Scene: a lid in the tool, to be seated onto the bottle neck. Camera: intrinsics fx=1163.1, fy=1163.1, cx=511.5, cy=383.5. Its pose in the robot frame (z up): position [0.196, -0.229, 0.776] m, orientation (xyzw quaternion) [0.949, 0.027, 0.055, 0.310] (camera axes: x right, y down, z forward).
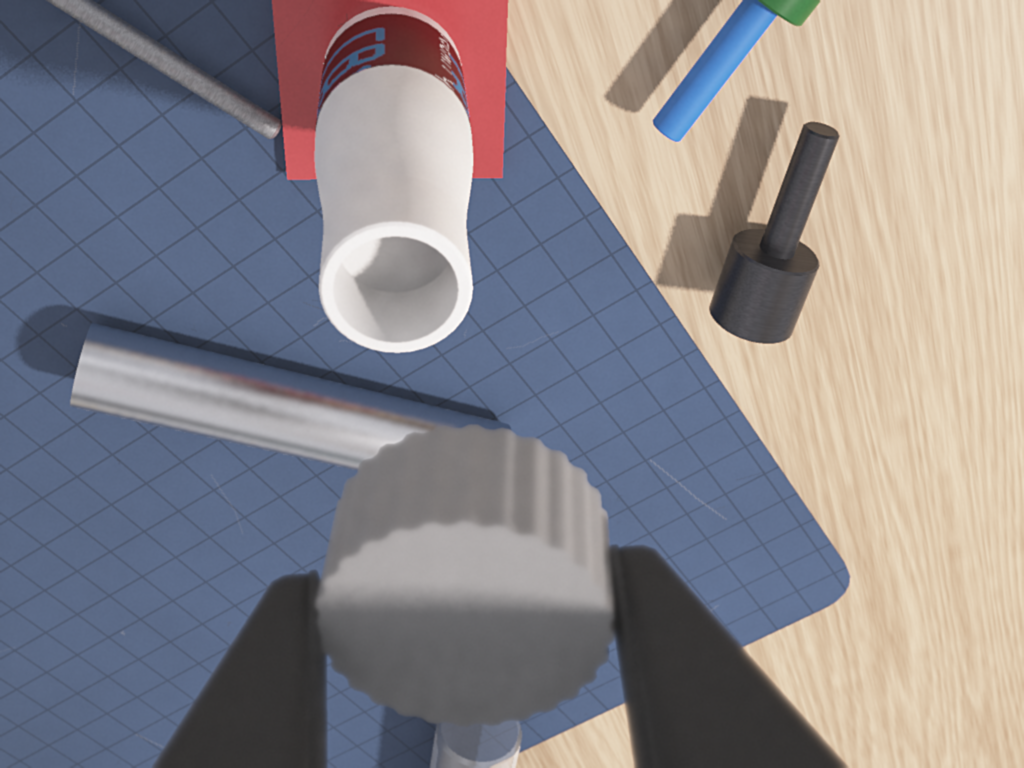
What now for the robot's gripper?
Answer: Swing the lid's rear end 6° right, pivoting on its leading end. Shift the lid 7.3 mm left and 5.4 mm to the far side. Then push it straight on.
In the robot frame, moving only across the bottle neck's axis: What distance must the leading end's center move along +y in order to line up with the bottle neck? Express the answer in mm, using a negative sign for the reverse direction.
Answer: -6.0
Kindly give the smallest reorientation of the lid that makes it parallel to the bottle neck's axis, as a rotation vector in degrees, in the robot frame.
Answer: [-1, 6, 0]
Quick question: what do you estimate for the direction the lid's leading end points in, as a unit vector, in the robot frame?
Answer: [0.11, 0.01, -0.99]
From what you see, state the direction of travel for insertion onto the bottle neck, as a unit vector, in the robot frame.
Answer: [0.00, 0.00, -1.00]
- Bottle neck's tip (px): (396, 291)
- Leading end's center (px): (471, 531)
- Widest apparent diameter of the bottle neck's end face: 147 px
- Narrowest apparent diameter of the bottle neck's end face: 124 px
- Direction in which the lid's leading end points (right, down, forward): [0.02, -0.59, 0.81]
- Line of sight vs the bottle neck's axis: 32°
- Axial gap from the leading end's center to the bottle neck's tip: 54.3 mm
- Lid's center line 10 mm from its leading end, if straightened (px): (478, 607)
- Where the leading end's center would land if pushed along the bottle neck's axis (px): (448, 255)
